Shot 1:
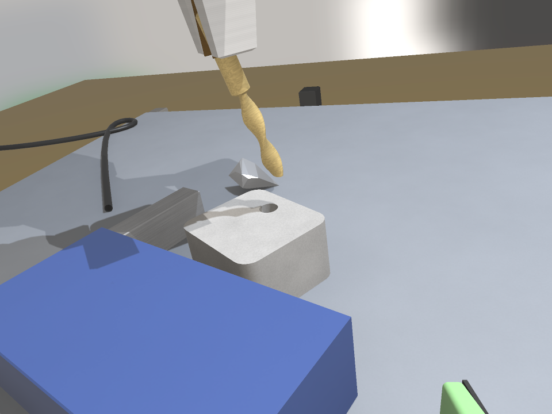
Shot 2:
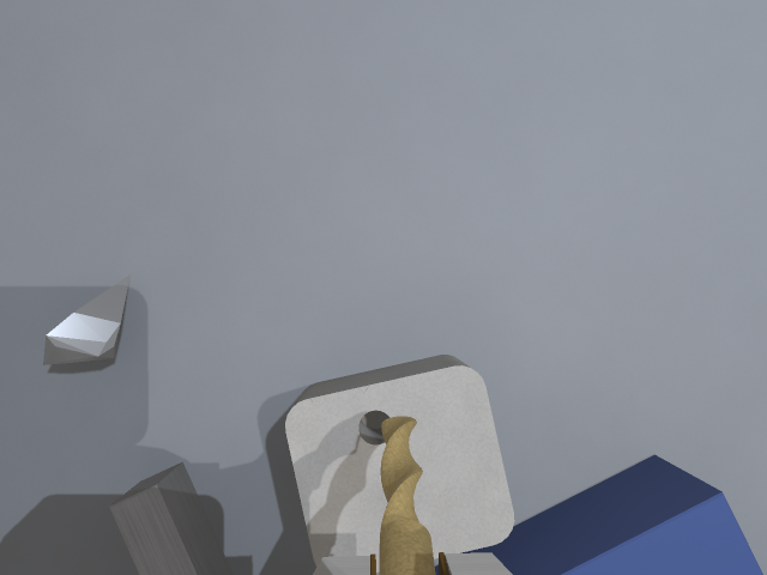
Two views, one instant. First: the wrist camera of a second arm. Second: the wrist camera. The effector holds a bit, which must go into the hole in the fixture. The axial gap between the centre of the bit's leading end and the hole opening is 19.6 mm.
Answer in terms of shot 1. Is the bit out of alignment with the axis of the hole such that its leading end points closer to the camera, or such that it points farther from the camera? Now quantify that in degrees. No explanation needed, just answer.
farther, 4°
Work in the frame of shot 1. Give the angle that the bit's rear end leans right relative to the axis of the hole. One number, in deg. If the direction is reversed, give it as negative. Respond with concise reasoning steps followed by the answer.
Leading end at (277, 174)
50 mm back along its center line: (236, 81)
If it were straight, that would be at (261, 71)
The difference has a component of 26.7 px left
At about 2.27 px/mm, that's 26.7 / 2.27 = 11.8 mm
Its rear end leans asin(11.8 / 50) = 14° that way, so its leading end points right
=> -14
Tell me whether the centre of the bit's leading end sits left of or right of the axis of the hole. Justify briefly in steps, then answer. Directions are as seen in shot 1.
Leading end at (277, 174), hole at (268, 208)
Gap along the axis ≈ 19.6 mm
Pushed straight in, it lands at (282, 208)
Its miss has a component of 13.9 px right
Scale that way ≈ 1.93 px/mm
Offset = 13.9 / 1.93 = 7.2 mm
=> right
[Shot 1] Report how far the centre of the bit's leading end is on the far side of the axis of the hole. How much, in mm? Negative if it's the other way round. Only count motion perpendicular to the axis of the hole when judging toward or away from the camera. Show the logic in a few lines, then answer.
Shot 1: leading end at (277, 174), hole at (268, 208)
Shot 2: leading end at (399, 423), hole at (375, 427)
Let g be the gap along the axis, d the offset away from shot 1's camera, and s the offset to the right in shot 1
s ≈ 7.2 mm
In shot 1 it looks 15.9 mm out along the axis: 0.88 g + 0.47 d - 0.01 s = 15.9
In shot 2 it looks 5.9 mm across the axis (right is positive): -0.9 d + 0.43 s = 5.9
Solving: g = 19.8 mm, d = -3.1 mm
=> -3.1
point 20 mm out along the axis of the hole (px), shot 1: (262, 173)
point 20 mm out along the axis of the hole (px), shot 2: (376, 445)
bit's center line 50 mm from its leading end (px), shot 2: (406, 560)
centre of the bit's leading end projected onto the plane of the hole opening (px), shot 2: (395, 408)
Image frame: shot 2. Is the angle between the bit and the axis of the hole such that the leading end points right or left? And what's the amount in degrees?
right, 1°
